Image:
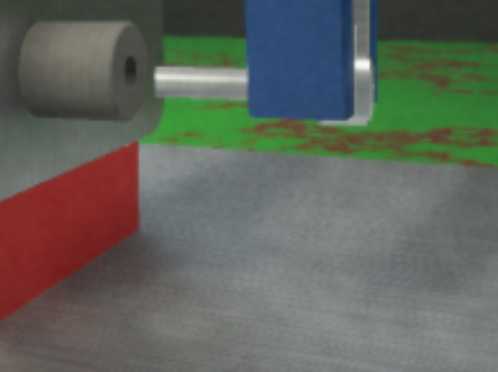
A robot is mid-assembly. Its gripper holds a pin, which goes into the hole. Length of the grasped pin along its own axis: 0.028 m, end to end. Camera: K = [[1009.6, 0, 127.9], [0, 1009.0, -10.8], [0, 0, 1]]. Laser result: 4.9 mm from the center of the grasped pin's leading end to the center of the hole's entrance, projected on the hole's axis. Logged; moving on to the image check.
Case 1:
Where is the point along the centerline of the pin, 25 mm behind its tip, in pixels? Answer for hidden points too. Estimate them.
(342, 87)

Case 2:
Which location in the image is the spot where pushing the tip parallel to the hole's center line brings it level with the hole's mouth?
(122, 80)

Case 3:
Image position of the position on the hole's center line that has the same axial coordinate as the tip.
(163, 72)

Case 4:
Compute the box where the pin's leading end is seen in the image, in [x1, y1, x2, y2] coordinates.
[155, 66, 156, 96]

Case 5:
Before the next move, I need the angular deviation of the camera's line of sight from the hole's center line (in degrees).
67 degrees

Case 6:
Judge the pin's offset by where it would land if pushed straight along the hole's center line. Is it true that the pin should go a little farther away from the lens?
Yes

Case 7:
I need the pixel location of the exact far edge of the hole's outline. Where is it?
(136, 71)

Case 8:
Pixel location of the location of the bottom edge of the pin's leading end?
(155, 96)

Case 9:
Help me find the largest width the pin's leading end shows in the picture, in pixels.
31 px

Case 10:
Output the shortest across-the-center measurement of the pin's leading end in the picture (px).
1 px

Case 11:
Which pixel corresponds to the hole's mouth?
(130, 71)

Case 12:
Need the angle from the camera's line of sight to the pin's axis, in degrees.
87 degrees

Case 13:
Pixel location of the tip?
(155, 81)

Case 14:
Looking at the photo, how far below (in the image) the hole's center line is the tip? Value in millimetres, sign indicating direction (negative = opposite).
1.2

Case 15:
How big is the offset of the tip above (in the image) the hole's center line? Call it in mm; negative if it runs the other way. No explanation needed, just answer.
-1.2

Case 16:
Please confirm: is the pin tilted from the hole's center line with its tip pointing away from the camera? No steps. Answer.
no
